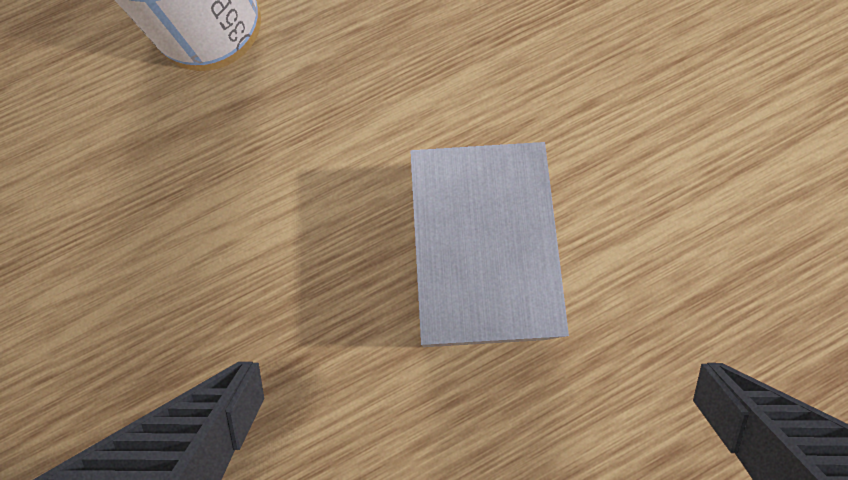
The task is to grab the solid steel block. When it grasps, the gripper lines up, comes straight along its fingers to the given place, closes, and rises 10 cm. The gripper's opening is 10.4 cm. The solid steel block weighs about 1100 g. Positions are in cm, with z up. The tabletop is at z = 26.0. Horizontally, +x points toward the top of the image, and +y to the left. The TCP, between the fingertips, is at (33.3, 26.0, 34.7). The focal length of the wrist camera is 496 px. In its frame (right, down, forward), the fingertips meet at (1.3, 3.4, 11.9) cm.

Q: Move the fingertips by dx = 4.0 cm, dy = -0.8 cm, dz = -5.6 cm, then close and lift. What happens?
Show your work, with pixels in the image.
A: Open fingertips: (341, 262) and (624, 262)
Their height above the table: 3.1 cm
Way in: clear.
The fingers overlap it by 1.4 cm from their tips.
Width at the pads: 5.0 cm
Once gripped, the pads press on it head-on.
Weight: about 1100 g
Center of mass: (481, 250)
The pads can hold that.
Answer: It's held firmly, and lifts cleanly.
